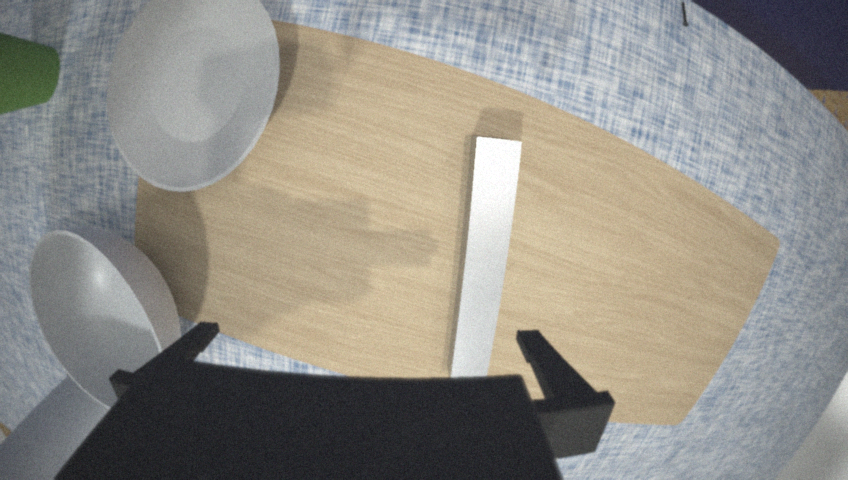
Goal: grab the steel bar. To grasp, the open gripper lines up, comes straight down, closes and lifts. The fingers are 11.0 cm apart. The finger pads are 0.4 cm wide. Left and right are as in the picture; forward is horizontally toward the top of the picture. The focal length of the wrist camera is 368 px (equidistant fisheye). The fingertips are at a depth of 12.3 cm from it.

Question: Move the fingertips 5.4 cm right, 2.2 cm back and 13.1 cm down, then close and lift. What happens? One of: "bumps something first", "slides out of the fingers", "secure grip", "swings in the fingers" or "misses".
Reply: secure grip

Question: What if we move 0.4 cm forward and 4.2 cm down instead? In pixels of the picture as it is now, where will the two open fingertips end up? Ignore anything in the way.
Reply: (257, 274) and (493, 277)

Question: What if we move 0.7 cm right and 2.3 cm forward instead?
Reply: (223, 270) and (543, 274)

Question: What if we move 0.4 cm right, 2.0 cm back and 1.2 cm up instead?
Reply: (229, 388) and (528, 397)

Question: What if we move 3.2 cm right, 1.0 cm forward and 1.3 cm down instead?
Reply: (302, 290) and (586, 289)

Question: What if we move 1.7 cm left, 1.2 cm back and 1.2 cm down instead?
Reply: (204, 334) and (463, 345)

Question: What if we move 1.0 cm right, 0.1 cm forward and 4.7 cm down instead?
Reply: (281, 276) and (512, 278)

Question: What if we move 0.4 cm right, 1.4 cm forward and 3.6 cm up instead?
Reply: (167, 348) and (569, 360)

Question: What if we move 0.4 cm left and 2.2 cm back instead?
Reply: (223, 372) and (498, 383)
